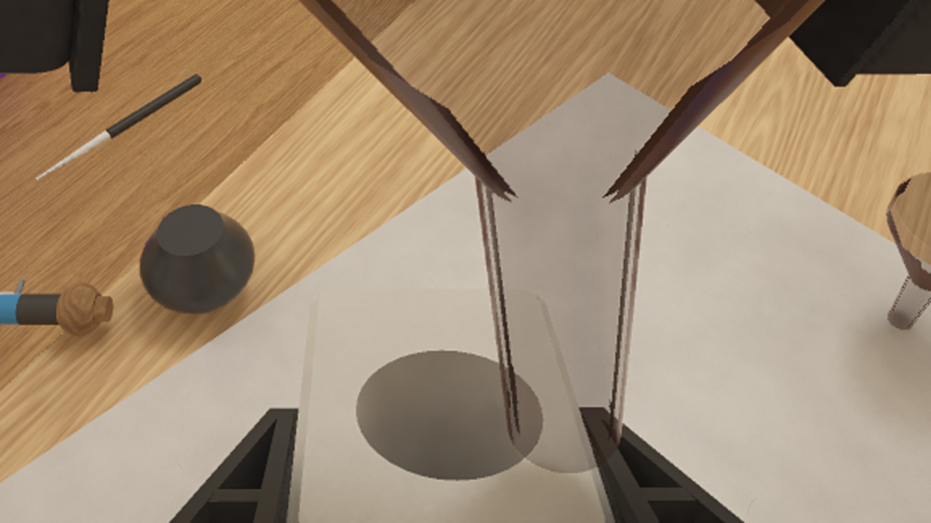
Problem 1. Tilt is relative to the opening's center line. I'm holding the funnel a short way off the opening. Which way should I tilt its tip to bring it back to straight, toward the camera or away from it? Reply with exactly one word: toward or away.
toward
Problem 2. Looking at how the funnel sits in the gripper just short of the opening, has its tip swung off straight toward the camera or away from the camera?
Its tip has swung 11° away from the camera.
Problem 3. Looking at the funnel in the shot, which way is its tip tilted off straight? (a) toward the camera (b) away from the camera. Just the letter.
b
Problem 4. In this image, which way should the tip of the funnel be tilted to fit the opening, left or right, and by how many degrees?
Left, 5 degrees
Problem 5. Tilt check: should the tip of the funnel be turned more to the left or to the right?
left
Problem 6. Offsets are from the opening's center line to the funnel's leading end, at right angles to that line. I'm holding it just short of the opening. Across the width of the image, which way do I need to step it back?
To the left.
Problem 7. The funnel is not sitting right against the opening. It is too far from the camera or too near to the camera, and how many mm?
Too near to the camera, by 9.6 mm.
